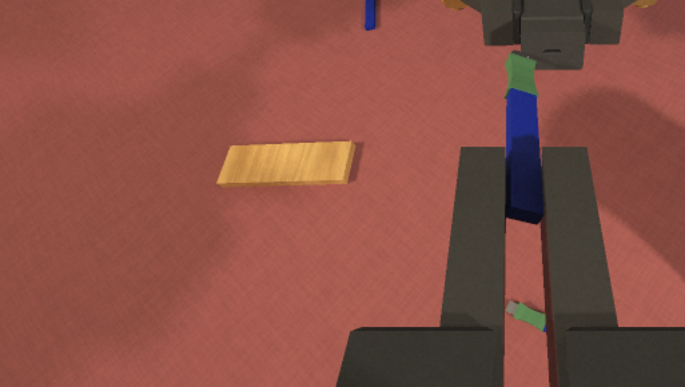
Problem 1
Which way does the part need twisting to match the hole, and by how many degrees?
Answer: Counterclockwise, 22°
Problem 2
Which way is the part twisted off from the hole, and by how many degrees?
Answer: Clockwise, 22°
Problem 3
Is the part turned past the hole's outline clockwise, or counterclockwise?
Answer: clockwise
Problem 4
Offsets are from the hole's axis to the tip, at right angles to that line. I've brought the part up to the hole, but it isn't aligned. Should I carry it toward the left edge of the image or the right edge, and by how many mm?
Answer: The right edge, 8.7 mm
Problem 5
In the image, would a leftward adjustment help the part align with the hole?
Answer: No
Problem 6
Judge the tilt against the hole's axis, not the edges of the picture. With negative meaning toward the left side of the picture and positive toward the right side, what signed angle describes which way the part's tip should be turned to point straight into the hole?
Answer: +2°
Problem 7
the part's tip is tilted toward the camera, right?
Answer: no
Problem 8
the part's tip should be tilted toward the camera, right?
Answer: yes
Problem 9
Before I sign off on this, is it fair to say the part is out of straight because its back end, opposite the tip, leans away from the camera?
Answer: No
